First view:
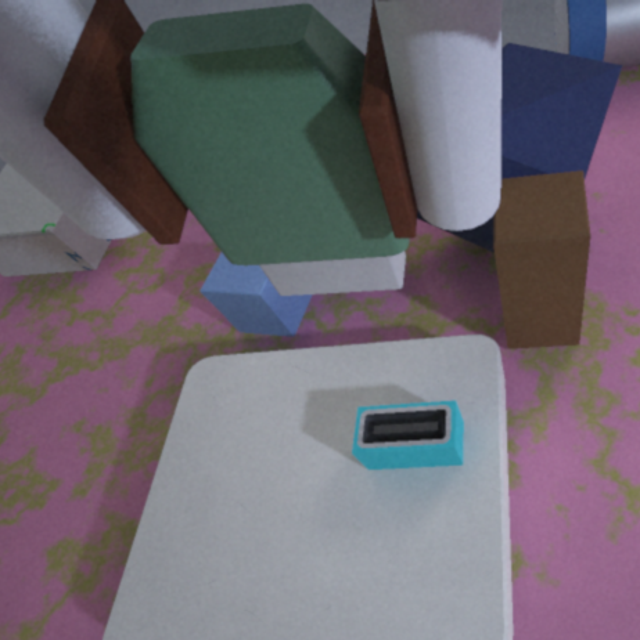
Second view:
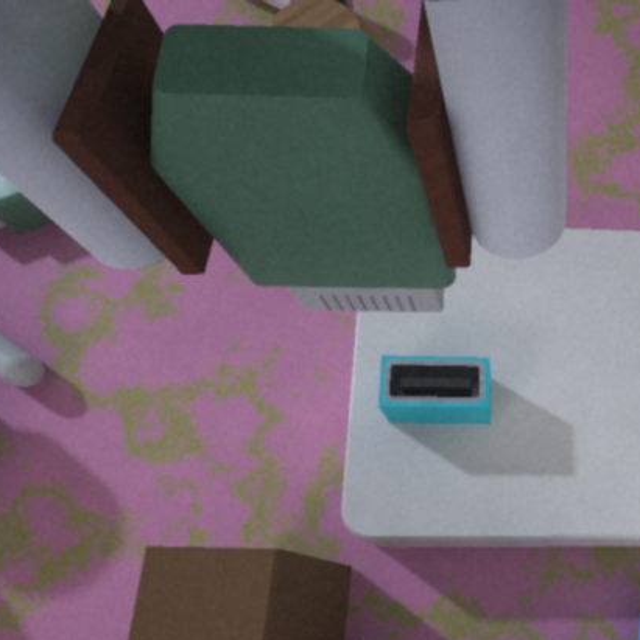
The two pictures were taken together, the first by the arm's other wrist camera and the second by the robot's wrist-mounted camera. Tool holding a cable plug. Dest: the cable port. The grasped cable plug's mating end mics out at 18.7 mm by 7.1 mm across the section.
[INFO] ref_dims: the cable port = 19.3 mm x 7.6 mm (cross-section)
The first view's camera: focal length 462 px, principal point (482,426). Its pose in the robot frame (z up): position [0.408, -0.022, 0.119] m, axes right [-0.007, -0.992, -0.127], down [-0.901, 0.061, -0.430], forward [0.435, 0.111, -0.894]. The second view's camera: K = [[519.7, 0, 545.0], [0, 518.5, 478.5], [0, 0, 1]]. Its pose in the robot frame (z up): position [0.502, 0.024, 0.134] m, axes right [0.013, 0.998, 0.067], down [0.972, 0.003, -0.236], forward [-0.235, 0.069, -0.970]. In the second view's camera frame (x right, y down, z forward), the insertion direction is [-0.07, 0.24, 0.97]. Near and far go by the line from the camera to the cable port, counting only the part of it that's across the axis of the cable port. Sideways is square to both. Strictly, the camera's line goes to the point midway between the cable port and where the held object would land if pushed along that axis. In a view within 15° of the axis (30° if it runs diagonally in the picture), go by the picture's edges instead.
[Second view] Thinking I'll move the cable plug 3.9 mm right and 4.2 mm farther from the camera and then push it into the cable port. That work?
Not yet. Tilt the cable plug's top 2° right, pivoting on its leading end. Then make that move, and guide it straight in.

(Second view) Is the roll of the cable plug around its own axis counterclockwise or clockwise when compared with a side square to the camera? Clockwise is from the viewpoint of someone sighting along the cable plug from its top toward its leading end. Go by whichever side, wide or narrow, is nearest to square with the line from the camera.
clockwise
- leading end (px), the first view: (343,275)
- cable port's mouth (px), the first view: (404,426)
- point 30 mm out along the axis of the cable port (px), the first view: (355,350)
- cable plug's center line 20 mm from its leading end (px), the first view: (280,146)
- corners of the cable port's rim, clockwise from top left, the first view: (365,414), (446,408), (445,439), (361,444)
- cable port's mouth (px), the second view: (434,381)
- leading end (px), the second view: (375,289)
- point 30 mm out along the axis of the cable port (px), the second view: (409,303)
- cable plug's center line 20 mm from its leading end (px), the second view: (317,171)
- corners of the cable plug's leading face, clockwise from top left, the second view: (309,266), (445,268), (443,313), (303,311)
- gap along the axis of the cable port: 41.7 mm
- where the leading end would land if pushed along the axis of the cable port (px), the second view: (424,403)
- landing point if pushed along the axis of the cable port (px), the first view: (414,405)
